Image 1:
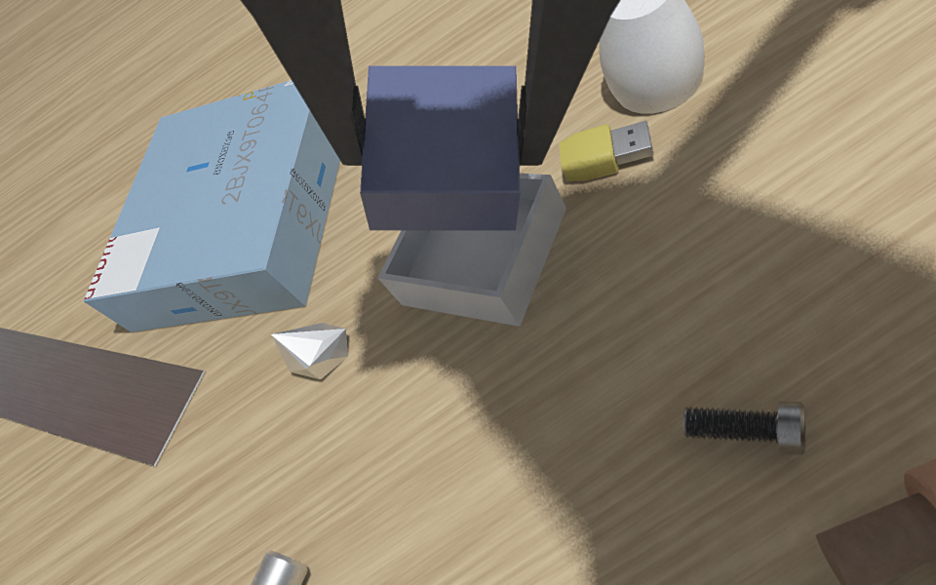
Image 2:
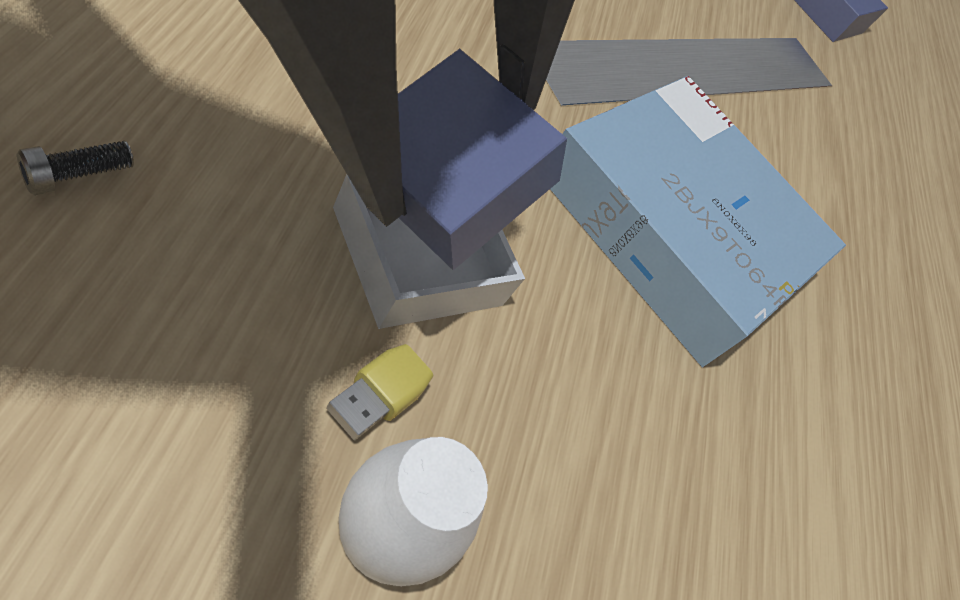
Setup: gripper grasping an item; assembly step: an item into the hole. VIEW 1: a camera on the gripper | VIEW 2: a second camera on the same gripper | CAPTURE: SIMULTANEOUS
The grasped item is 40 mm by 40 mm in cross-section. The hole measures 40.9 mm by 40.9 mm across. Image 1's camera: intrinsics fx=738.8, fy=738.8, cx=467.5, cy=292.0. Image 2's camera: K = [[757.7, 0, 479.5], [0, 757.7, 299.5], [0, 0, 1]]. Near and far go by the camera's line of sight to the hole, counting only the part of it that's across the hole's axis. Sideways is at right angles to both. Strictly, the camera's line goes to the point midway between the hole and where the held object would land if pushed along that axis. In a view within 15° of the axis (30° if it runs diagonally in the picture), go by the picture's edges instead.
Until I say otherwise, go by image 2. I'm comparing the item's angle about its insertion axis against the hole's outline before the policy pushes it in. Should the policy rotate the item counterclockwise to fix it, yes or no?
No.
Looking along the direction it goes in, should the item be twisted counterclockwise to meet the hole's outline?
No.
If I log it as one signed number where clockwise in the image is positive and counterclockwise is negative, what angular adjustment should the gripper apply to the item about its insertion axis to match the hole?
21°
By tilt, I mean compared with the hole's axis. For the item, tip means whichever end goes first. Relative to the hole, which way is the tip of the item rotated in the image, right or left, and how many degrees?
Right, 17 degrees
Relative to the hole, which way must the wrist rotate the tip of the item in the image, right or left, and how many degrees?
Left, 17 degrees
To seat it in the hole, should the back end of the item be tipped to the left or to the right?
right
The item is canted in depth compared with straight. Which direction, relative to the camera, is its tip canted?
Away from the camera
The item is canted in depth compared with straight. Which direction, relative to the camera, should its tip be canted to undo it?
Toward the camera
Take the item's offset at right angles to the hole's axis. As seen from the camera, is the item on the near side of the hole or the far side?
near
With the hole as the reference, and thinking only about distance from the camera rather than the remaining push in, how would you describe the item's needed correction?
Further from the camera
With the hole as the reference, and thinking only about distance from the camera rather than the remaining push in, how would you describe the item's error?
Closer to the camera than the target
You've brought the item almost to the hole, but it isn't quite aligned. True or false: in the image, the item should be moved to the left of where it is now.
False
